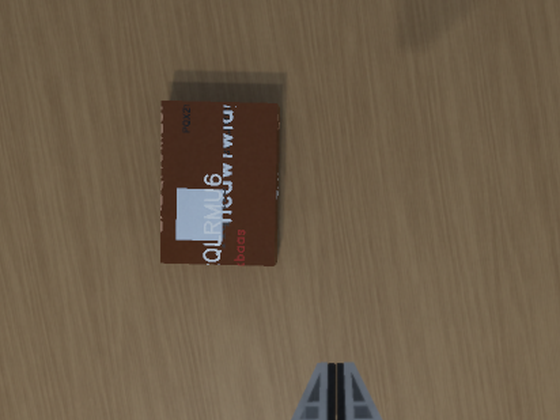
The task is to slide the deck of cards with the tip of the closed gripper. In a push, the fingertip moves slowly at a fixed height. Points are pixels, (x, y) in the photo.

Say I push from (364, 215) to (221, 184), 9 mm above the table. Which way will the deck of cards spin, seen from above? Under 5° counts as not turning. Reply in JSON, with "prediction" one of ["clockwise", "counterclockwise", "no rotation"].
{"prediction": "no rotation"}
